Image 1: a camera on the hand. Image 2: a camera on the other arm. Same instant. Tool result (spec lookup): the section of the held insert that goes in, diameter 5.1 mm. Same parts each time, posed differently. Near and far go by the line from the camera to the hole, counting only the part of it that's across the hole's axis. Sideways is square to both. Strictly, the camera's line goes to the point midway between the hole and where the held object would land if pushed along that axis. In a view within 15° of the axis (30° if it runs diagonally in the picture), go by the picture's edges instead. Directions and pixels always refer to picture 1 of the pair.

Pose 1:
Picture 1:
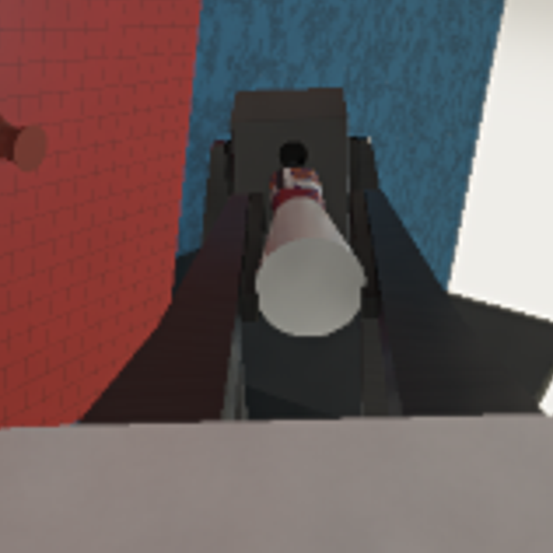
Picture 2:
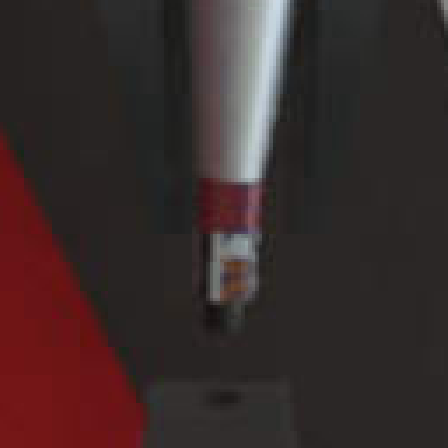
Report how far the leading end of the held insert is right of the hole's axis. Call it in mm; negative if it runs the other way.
0
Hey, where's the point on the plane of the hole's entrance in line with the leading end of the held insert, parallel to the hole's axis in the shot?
[293, 155]

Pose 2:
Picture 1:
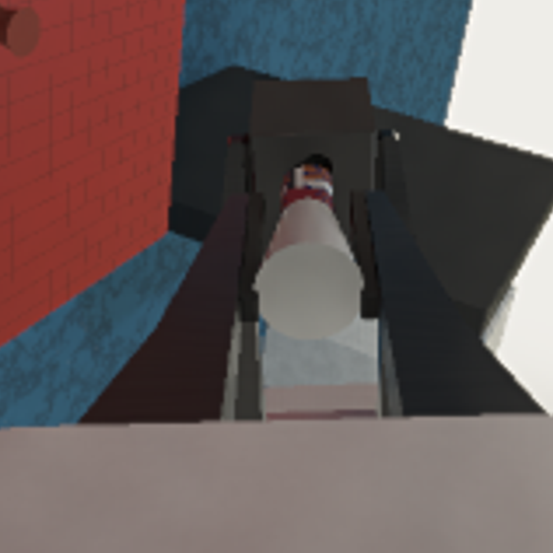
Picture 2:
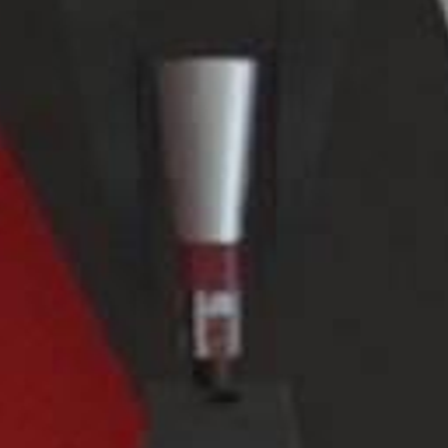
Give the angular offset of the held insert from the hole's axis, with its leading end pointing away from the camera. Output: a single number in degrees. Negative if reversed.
+10
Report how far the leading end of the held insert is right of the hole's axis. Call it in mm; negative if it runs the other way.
-2
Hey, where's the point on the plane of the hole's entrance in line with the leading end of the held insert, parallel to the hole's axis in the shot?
[306, 168]

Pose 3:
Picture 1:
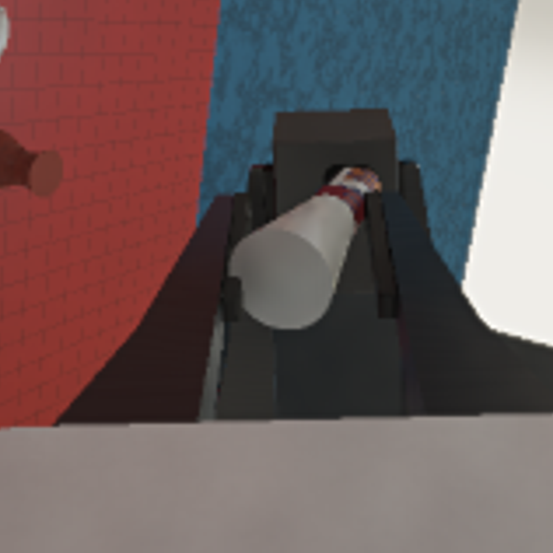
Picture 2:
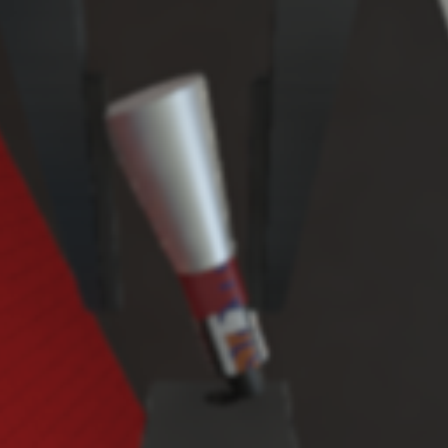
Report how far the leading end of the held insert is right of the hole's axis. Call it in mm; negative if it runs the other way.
+4
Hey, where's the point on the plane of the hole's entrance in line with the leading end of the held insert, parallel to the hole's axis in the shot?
[362, 176]

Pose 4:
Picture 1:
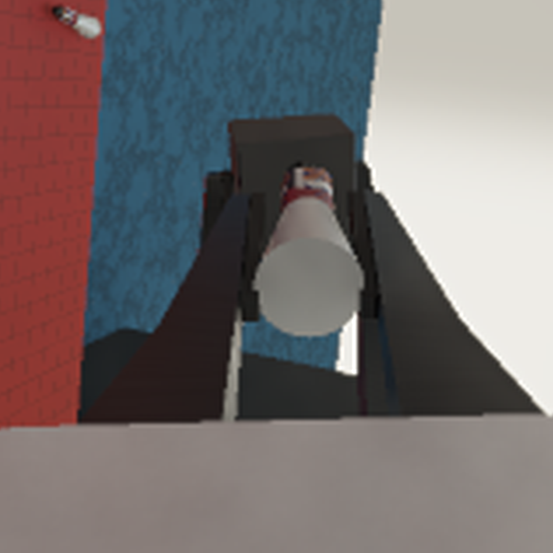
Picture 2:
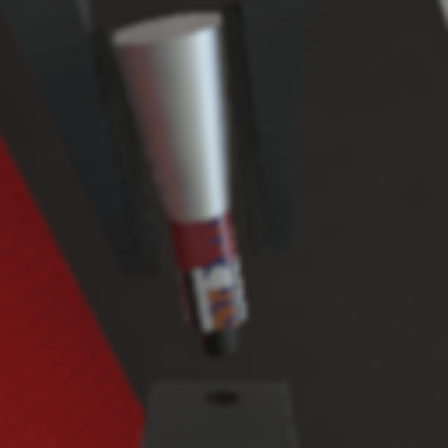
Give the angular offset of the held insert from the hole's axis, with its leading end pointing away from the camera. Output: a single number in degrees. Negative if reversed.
-1
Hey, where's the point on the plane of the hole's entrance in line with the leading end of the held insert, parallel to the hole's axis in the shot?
[300, 166]

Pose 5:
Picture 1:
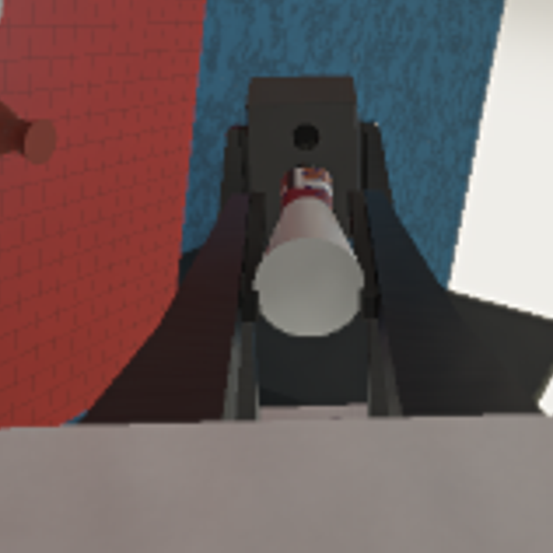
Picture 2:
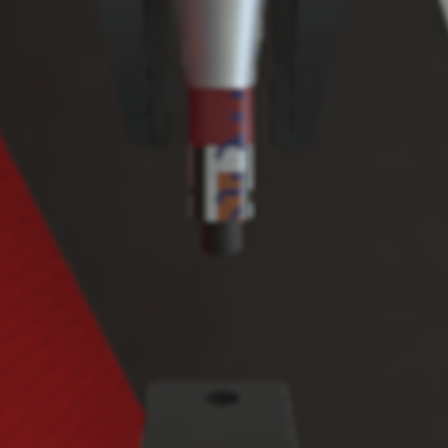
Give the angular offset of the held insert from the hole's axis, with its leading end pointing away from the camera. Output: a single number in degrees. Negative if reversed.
0
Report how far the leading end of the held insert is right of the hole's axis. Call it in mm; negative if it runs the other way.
0
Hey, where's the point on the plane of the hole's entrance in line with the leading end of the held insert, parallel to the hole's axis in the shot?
[305, 137]

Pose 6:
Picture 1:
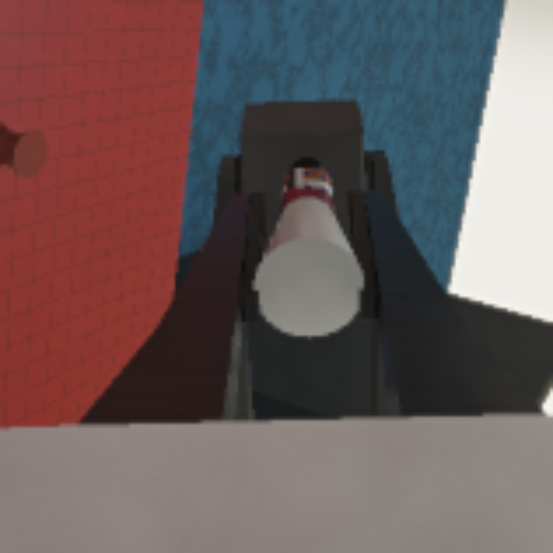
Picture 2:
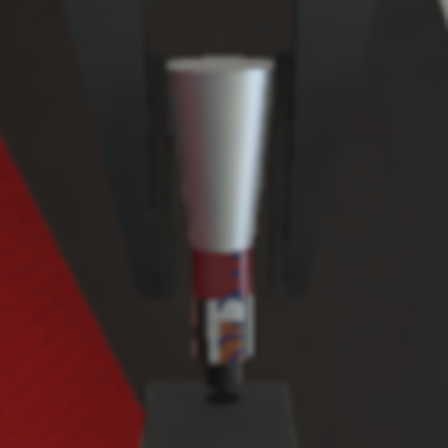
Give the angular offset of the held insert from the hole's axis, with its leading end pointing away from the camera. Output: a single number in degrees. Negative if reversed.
0
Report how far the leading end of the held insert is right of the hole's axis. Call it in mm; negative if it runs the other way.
0
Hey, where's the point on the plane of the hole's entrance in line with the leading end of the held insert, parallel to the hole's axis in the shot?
[306, 171]
